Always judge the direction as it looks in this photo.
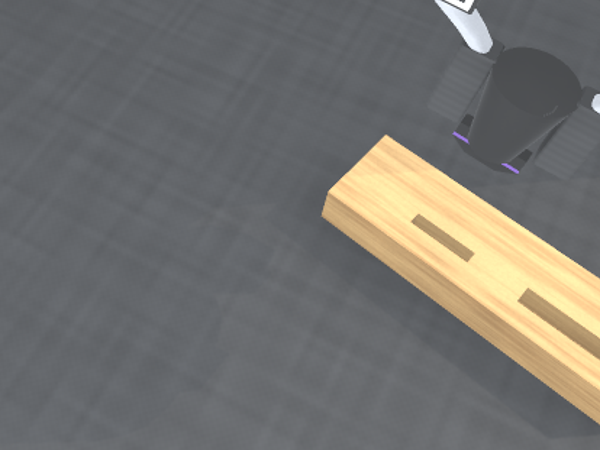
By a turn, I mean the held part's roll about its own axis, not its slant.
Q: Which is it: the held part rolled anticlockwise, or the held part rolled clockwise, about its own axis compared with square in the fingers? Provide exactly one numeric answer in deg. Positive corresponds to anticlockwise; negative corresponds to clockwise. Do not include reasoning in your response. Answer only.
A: -5
